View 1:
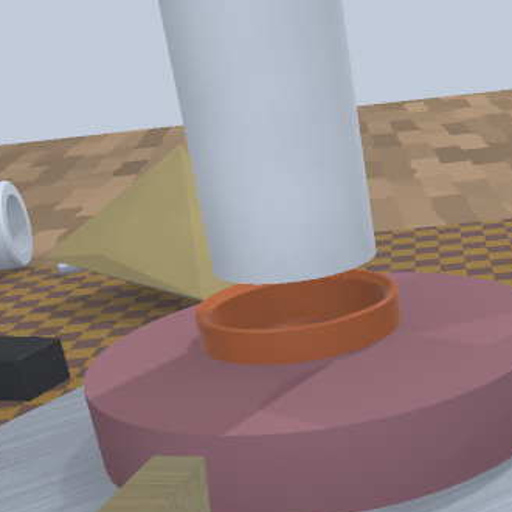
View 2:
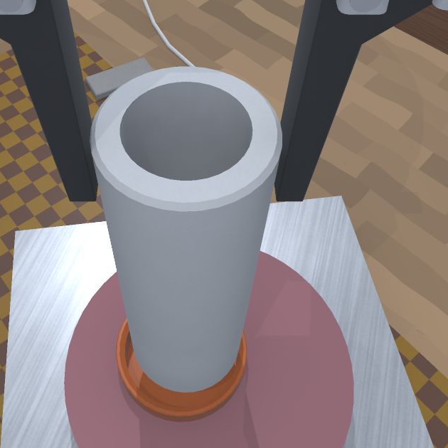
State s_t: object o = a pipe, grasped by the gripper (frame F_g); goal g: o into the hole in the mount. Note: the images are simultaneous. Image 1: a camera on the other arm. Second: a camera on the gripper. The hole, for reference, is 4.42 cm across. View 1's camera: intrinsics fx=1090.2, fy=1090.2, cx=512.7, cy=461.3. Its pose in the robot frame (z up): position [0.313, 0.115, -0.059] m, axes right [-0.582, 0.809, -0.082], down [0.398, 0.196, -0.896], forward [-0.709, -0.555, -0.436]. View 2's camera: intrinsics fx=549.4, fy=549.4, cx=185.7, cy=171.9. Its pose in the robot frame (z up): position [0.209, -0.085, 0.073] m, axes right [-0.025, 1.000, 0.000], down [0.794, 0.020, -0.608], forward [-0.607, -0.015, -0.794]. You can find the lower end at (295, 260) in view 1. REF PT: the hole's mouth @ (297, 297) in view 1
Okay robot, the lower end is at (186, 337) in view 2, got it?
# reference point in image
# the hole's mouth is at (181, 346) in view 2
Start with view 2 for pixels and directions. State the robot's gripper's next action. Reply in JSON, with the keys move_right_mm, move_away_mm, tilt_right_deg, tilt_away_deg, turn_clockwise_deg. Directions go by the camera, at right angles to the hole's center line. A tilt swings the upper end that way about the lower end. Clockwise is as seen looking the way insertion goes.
{"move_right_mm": -1.8, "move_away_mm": 0.0, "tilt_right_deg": 0, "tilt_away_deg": 0, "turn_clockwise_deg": 0}
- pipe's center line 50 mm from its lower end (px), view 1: (259, 44)
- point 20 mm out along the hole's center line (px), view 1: (283, 217)
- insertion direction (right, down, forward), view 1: [0.08, 0.90, 0.44]
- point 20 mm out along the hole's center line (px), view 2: (181, 326)
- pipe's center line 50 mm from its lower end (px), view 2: (186, 275)
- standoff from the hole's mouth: 9.6 mm
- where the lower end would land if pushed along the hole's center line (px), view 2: (186, 346)
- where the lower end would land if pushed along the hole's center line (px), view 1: (302, 297)
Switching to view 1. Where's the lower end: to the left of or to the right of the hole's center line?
right
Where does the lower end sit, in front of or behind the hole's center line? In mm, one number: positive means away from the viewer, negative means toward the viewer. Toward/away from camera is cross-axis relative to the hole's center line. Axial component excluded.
-1.3
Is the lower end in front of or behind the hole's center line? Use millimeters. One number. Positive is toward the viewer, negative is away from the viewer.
1.3
